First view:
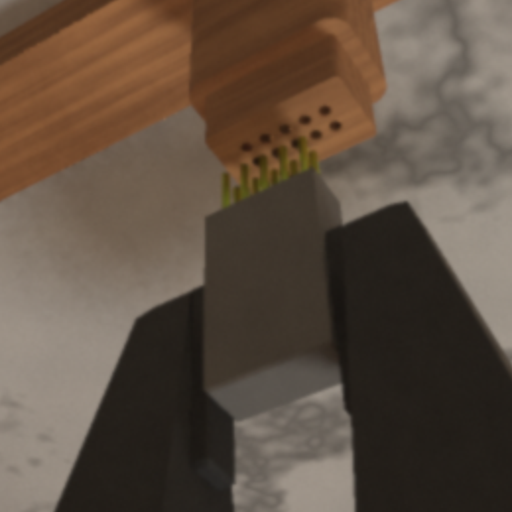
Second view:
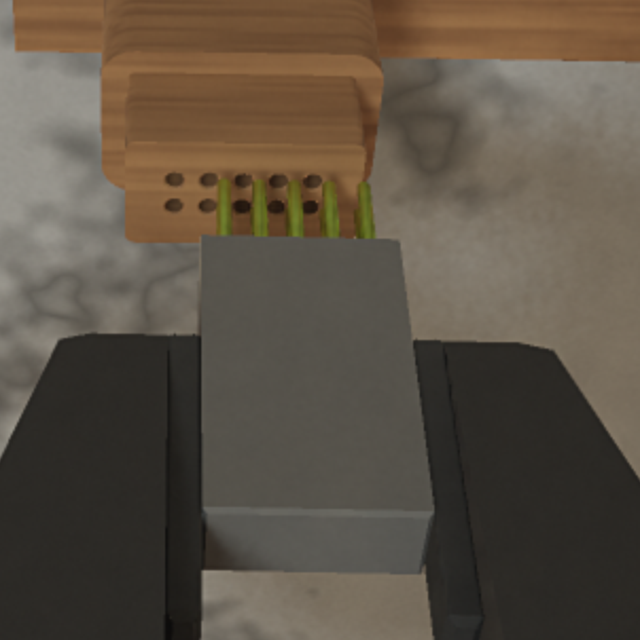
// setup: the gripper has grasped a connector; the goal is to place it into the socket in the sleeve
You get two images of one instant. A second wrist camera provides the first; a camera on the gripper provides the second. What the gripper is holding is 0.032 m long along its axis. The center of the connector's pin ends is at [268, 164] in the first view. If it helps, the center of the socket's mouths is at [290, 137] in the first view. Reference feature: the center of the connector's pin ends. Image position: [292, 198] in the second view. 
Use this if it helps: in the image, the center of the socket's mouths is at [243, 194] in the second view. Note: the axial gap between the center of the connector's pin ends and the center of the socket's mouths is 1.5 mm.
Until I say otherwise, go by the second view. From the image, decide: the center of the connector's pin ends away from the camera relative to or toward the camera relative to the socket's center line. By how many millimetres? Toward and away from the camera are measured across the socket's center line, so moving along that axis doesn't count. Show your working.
The second view: tip at [292, 198], socket at [243, 194]
The first view: tip at [268, 164], socket at [290, 137]
Let g be the gap along the axis, d the offset away from the second view's camera, and s the offset to the right in the second view
s ≈ 3.6 mm
In the second view it looks 0.4 mm out along the axis: 0.66 g + 0.75 d - 0.02 s = 0.4
In the first view it looks 2.9 mm out along the axis: 0.64 g - 0.65 d + 0.41 s = 2.9
Solving: g = 1.5 mm, d = -0.7 mm
Final answer: toward, 0.7 mm

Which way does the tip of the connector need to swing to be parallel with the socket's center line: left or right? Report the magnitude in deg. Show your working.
Tip at [292, 198]
30 mm back along its center line: [313, 521]
If it were straight, that would be at [318, 522]
The difference has a component of 5.3 px left
At about 16.53 px/mm, that's 5.3 / 16.53 = 0.3 mm
Its back end leans asin(0.3 / 30) = 1° that way, so its tip points right
Final answer: left, 1 deg

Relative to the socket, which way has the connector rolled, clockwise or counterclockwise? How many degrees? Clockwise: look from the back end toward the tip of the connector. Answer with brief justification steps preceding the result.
Across its tip, its midline runs from [216, 196] to [368, 200]
Matched to the socket, that would run from [216, 196] to [368, 200]
So it's rolled about 0°
Final answer: 0 deg

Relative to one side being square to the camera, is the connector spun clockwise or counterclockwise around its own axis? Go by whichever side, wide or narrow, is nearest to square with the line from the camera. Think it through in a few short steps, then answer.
Across its tip, its midline runs from [216, 196] to [368, 200]
Square to the camera, that would run from [216, 203] to [368, 193]
So it's rolled about 7° clockwise
Final answer: clockwise
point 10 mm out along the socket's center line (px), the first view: [294, 196]
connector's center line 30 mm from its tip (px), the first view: [281, 370]
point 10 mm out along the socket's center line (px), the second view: [247, 288]
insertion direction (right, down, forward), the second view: [-0.01, -0.69, 0.73]
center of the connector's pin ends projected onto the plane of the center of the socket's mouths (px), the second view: [291, 184]
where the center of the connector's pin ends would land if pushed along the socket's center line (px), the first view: [268, 155]
